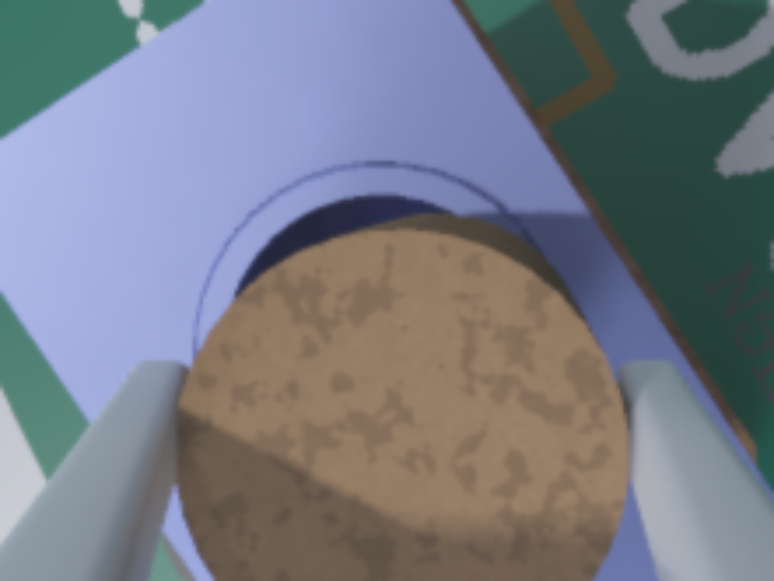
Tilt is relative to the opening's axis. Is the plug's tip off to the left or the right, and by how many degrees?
The right, 3°

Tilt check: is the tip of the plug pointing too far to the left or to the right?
right

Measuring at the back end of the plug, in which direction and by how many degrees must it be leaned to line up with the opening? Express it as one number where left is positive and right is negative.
-3°

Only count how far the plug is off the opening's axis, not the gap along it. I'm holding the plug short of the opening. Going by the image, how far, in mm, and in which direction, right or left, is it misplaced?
5.0 mm, right
